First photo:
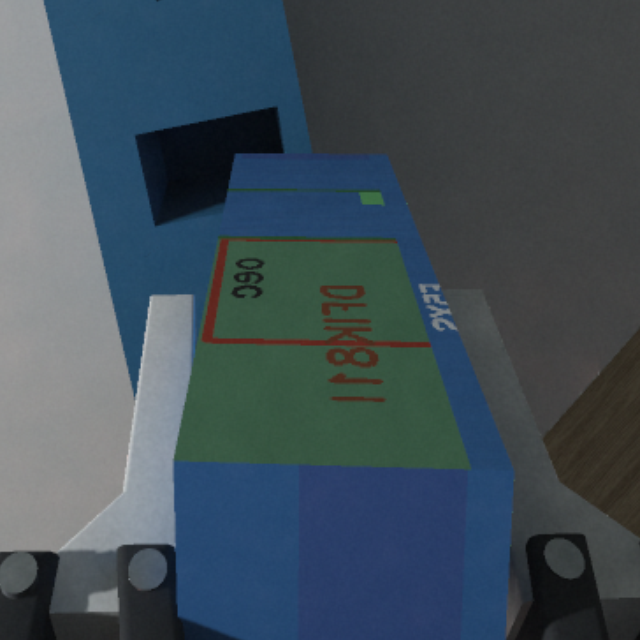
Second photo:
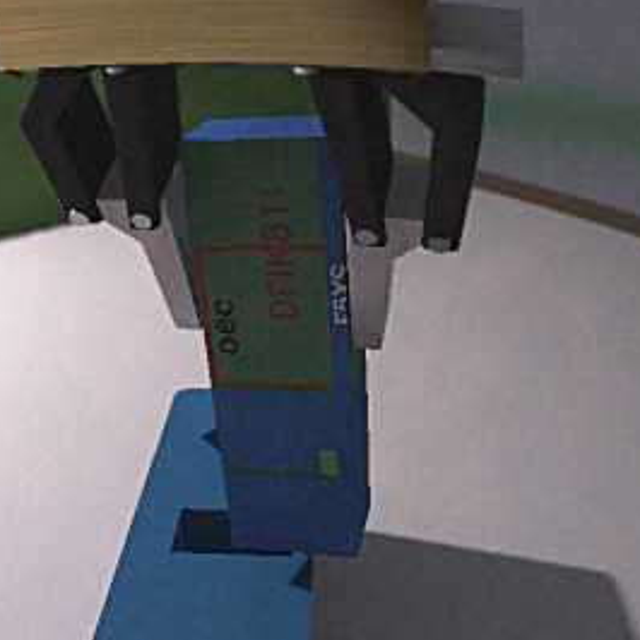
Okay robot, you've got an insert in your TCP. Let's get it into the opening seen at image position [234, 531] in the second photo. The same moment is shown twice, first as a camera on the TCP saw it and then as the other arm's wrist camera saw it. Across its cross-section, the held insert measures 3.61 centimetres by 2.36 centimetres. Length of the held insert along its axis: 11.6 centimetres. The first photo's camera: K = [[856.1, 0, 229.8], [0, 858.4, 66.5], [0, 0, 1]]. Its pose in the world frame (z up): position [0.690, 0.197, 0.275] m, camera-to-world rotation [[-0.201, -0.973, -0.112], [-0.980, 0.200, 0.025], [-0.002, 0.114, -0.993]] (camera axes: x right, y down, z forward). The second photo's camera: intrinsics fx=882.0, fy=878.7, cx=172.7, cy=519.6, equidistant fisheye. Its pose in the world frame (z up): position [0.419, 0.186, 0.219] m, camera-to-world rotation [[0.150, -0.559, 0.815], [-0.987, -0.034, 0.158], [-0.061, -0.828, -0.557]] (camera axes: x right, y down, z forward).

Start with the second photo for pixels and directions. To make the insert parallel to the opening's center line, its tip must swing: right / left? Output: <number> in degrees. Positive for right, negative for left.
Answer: -5
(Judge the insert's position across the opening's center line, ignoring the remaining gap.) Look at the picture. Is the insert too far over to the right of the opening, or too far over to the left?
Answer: right
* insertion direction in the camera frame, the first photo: [0.00, -0.11, 0.99]
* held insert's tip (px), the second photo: (303, 526)
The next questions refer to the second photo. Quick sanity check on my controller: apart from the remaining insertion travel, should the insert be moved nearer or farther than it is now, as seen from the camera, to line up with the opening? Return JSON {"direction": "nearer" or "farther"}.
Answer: {"direction": "farther"}
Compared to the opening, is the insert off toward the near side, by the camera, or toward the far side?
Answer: Toward the near side, 11.9 mm.
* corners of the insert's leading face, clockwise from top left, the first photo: (235, 153), (386, 154), (384, 248), (236, 246)
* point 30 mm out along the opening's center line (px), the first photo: (212, 198)
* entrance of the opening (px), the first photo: (215, 166)
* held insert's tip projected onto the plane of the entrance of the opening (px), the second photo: (302, 554)
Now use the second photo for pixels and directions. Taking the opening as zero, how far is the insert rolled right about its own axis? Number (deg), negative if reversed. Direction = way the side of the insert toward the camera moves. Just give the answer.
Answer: -11
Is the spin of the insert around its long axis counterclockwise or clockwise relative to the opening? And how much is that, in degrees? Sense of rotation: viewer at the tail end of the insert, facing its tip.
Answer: clockwise, 11 deg
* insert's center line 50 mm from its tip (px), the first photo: (318, 293)
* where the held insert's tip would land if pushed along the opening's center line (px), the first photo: (306, 190)
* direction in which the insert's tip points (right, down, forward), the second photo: [0.14, 0.79, 0.59]
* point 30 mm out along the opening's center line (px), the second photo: (231, 447)
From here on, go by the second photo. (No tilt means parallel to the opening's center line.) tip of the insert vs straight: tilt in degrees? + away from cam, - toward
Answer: +3°
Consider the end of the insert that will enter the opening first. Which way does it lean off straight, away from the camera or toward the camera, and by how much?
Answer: Away from the camera, 3°
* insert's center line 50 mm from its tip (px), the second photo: (291, 375)
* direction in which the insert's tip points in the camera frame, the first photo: [0.06, -0.19, 0.98]
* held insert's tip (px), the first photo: (310, 200)
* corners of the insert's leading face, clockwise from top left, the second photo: (254, 498), (370, 508), (356, 558), (232, 545)
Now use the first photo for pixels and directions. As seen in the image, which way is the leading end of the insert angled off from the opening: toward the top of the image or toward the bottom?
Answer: top
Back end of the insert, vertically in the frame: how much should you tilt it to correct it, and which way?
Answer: 4°, up
